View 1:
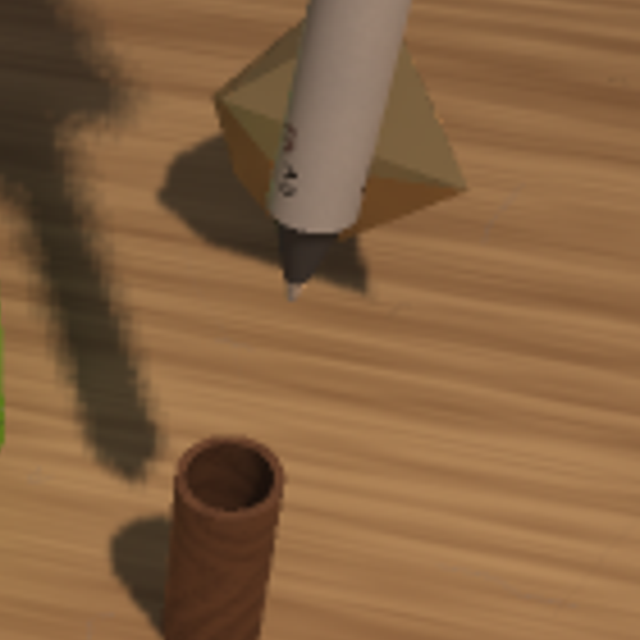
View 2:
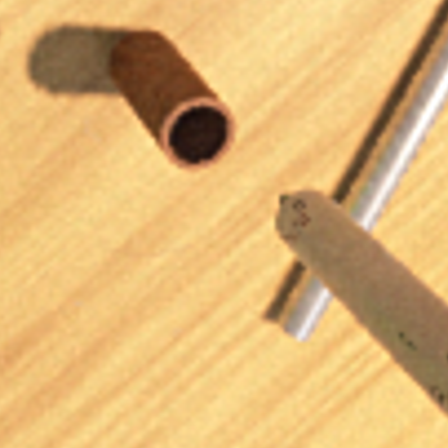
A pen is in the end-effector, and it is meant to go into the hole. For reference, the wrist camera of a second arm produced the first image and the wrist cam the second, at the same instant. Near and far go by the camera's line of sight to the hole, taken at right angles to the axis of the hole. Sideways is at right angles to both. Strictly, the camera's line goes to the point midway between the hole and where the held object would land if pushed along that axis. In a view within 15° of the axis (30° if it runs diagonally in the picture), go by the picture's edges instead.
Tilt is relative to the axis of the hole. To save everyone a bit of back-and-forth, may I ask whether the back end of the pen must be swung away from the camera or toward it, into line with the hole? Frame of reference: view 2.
Away
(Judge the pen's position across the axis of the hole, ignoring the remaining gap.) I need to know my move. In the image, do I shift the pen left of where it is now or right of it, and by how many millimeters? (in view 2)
Left of it, 4.1 mm
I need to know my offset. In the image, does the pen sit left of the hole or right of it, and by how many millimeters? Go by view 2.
Right of it, 4.1 mm
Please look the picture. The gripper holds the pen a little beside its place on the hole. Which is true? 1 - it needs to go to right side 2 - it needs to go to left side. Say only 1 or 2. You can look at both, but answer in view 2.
2
